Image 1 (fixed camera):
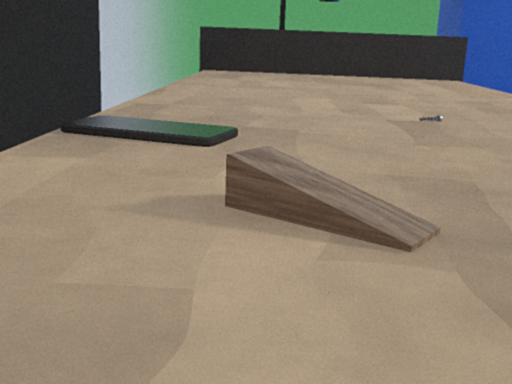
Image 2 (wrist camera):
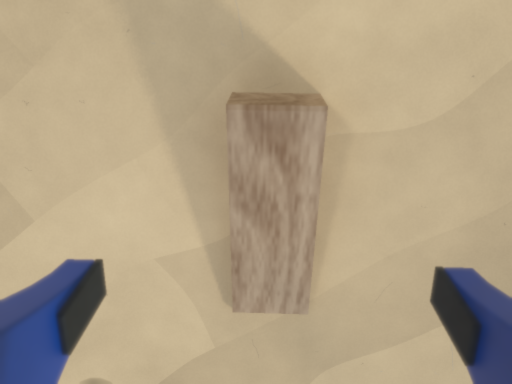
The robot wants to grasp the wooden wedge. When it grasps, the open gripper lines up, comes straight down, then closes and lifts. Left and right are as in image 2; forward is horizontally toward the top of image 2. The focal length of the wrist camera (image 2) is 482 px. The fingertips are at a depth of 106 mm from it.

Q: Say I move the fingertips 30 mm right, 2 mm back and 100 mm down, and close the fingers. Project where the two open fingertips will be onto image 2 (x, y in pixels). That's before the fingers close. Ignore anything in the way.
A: [253, 159] and [428, 162]

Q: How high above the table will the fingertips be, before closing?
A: 10 mm

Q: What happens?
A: A finger hits the wooden wedge on the way in.

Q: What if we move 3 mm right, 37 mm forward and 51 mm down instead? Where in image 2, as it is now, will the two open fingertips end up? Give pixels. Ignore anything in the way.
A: [156, 77] and [402, 79]

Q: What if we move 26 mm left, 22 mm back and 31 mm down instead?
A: [60, 287] and [301, 292]
